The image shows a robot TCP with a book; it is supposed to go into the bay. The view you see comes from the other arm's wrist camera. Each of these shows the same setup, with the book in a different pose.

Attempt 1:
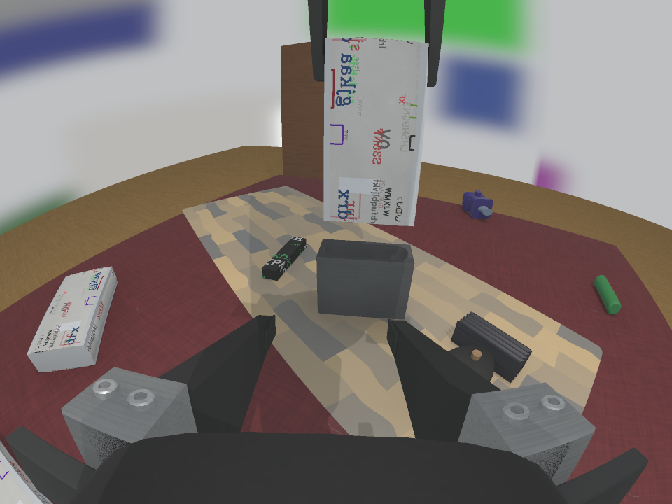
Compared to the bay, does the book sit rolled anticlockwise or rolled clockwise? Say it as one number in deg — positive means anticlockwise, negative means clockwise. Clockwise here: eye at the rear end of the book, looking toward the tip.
0
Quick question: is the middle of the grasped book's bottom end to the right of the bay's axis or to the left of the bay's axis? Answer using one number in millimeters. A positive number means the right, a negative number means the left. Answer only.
0.0
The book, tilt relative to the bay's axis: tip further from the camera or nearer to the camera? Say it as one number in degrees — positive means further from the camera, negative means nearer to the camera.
0
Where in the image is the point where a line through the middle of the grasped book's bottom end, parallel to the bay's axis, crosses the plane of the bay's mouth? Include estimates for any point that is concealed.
[366, 250]
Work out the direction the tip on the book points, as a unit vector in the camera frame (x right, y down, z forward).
[-0.02, 0.88, 0.48]
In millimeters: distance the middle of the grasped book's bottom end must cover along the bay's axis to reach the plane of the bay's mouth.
26.5 mm

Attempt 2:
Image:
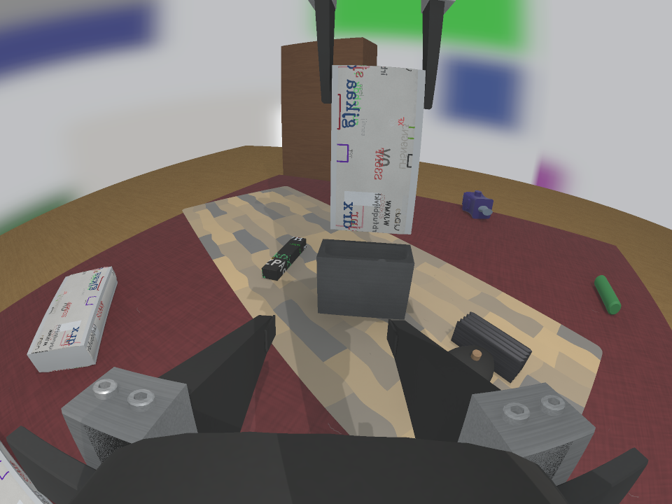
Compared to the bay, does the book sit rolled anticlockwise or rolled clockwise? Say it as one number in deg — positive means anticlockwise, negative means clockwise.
0
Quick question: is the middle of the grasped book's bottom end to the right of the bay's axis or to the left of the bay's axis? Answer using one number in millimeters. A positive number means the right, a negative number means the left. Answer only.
1.8
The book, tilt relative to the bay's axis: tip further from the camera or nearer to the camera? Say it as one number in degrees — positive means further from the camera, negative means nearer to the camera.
0
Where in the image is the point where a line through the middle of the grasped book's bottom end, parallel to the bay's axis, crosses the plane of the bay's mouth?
[369, 239]
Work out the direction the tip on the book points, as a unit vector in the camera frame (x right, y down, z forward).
[-0.02, 0.88, 0.48]
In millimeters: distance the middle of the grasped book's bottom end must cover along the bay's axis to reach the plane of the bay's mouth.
11.3 mm

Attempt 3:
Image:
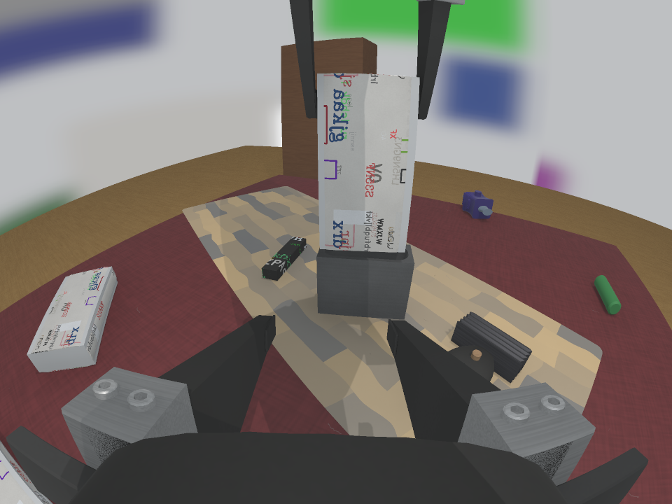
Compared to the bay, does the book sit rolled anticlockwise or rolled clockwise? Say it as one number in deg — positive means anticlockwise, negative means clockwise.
2
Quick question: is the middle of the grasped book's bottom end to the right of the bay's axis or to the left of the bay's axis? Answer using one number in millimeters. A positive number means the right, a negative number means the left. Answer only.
-3.6
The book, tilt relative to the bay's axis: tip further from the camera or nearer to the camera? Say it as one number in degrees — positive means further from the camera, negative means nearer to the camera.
1
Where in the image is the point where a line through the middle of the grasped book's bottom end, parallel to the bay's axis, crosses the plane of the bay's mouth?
[361, 248]
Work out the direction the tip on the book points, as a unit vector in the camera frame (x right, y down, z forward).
[0.00, 0.87, 0.49]
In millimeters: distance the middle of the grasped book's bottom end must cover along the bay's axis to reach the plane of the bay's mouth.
3.8 mm

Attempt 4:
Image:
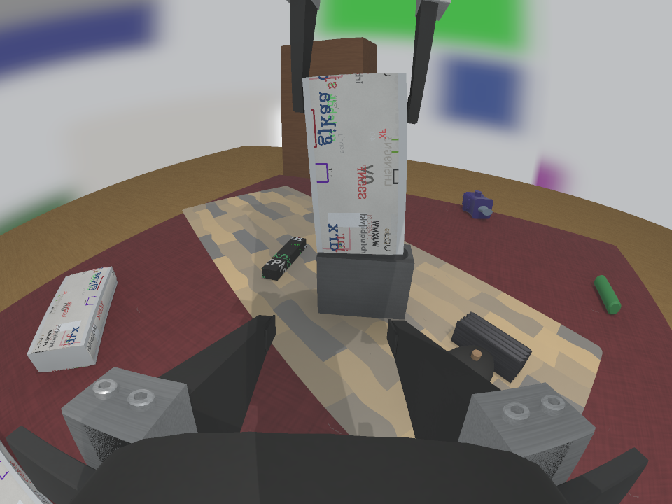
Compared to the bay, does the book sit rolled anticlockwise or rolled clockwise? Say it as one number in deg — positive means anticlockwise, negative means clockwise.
-2
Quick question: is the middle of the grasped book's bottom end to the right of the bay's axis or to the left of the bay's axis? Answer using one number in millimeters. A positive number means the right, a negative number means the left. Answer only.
-4.6
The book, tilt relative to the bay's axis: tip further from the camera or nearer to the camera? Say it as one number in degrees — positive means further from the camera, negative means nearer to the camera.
1
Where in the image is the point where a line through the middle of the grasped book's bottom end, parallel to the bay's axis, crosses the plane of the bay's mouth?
[359, 250]
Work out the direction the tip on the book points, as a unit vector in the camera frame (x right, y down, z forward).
[0.06, 0.87, 0.48]
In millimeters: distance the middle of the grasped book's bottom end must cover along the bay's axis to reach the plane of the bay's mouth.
3.4 mm

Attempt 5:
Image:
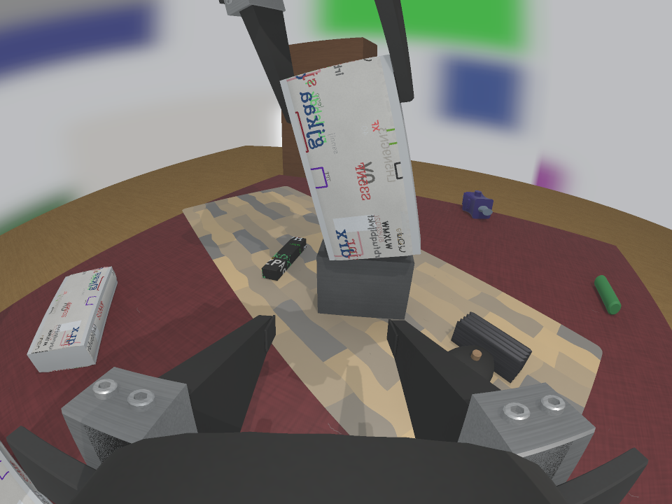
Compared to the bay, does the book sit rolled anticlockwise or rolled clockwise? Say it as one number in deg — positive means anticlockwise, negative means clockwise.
-7
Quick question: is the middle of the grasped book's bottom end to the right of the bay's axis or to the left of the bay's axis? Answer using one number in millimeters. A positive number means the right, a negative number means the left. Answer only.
6.3
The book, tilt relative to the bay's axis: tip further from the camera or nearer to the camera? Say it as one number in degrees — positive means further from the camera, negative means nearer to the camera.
4
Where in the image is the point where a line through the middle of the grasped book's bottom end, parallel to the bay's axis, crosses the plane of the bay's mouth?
[373, 261]
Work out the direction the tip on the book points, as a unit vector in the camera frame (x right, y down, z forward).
[0.23, 0.84, 0.49]
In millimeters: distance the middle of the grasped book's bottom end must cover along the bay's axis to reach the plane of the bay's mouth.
9.6 mm

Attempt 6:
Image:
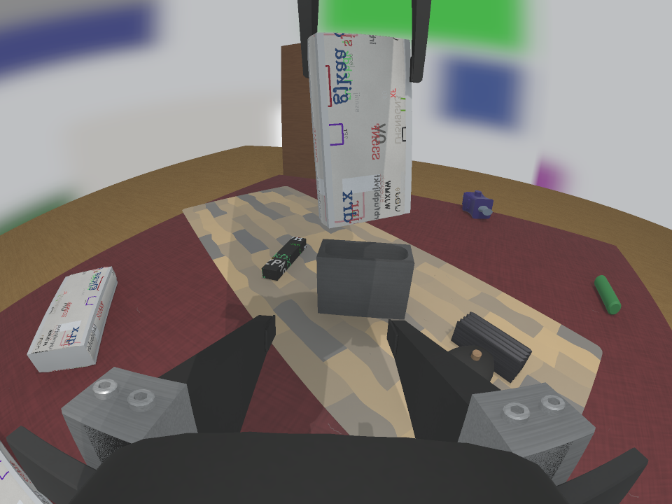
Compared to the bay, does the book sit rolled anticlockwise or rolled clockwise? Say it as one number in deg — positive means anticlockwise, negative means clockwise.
28
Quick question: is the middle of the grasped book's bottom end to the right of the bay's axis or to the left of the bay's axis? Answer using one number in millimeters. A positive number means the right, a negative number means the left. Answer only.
-2.5
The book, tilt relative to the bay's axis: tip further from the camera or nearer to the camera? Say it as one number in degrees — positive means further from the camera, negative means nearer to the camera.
0
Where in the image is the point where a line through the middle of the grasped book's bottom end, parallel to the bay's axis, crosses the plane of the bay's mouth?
[362, 251]
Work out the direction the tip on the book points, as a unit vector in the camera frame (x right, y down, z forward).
[0.05, 0.88, 0.47]
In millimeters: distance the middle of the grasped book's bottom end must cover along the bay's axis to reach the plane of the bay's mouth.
28.8 mm

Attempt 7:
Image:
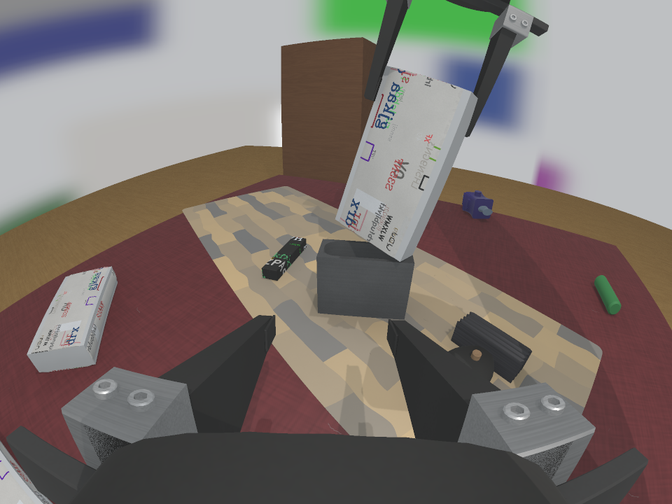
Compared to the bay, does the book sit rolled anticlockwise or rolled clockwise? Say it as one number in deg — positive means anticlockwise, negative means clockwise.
-34
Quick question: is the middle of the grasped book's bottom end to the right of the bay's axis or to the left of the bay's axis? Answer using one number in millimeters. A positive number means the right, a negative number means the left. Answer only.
4.1
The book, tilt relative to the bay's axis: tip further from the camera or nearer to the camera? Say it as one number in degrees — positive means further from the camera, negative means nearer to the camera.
0
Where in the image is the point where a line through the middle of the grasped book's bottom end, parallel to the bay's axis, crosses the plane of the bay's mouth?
[371, 246]
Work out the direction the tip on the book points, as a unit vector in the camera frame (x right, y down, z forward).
[-0.28, 0.83, 0.49]
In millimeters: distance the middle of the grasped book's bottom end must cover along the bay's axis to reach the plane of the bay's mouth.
8.9 mm

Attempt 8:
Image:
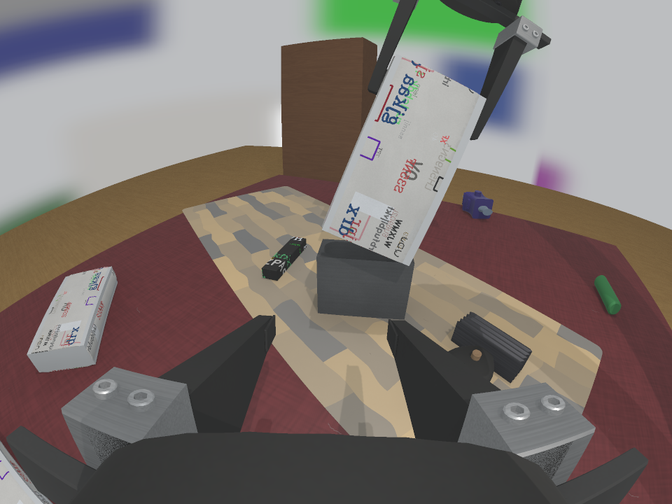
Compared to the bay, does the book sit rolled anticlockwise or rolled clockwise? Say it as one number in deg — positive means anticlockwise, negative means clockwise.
0
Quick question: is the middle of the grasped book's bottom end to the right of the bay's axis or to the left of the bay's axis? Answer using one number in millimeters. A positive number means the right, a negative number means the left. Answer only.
-0.8
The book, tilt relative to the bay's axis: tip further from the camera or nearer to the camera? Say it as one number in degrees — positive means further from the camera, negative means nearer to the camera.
-9
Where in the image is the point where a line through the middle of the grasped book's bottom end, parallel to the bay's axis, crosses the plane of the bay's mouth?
[364, 261]
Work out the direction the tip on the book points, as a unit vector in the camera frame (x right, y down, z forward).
[-0.37, 0.86, 0.34]
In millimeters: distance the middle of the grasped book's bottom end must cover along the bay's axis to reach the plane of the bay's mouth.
14.7 mm
